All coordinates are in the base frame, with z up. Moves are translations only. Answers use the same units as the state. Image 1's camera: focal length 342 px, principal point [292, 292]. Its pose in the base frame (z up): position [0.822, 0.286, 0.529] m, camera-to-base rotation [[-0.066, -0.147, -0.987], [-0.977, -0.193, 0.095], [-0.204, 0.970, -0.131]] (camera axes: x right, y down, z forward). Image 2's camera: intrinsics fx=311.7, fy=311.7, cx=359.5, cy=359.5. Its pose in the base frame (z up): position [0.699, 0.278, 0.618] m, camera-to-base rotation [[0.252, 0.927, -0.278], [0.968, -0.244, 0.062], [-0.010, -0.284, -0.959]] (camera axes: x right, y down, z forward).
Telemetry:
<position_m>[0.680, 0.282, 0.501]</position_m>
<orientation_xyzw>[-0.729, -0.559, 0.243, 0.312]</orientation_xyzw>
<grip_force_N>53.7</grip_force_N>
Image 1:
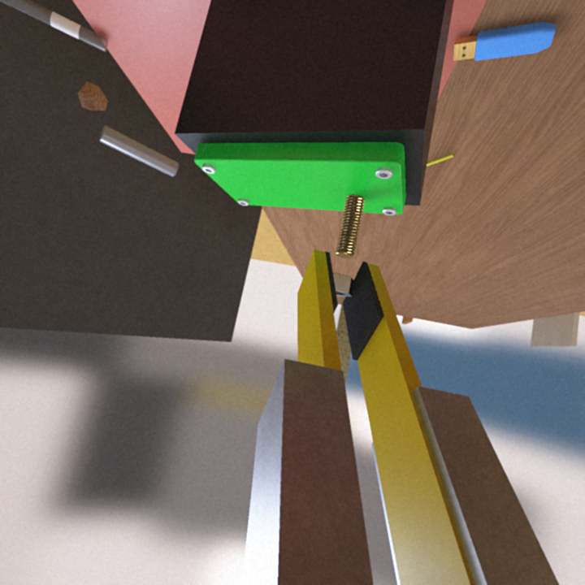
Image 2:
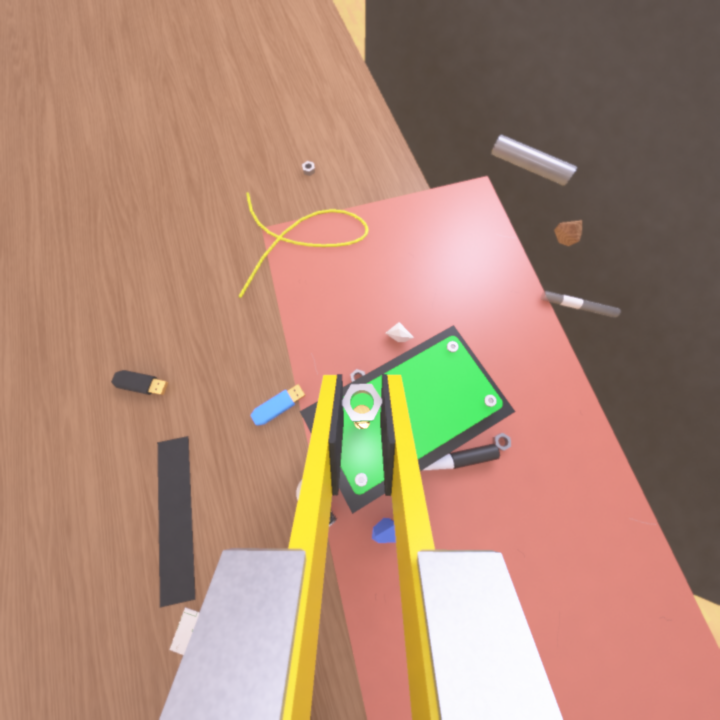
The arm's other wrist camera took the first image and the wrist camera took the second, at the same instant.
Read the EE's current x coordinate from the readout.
0.680 m
